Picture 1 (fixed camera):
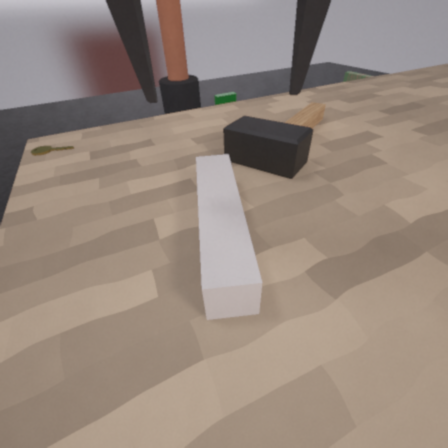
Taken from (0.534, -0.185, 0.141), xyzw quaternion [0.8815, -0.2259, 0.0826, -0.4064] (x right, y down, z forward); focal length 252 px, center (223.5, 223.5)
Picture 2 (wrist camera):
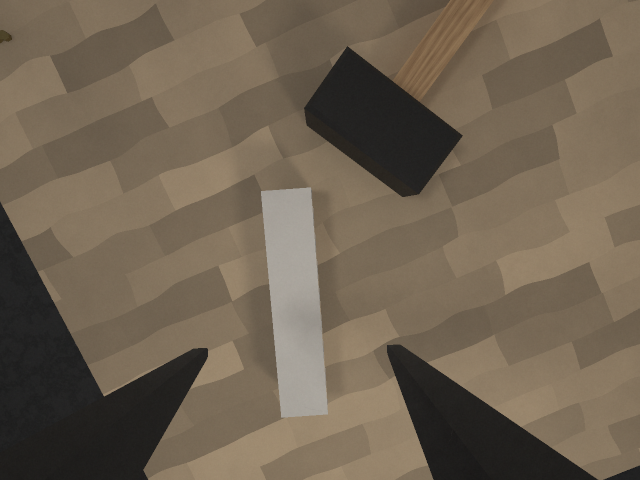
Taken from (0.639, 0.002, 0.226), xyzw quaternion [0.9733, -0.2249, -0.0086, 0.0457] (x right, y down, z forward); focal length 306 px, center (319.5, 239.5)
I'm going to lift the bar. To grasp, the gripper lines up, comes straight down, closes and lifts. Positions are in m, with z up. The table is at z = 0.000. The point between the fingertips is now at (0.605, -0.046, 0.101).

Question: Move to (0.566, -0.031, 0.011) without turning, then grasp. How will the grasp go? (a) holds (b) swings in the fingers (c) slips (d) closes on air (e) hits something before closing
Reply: e

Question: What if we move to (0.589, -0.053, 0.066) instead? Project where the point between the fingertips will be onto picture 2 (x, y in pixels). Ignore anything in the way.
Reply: (280, 344)

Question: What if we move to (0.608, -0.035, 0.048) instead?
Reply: (299, 292)

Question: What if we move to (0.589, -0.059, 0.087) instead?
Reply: (279, 374)

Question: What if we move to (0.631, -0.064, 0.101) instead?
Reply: (370, 359)
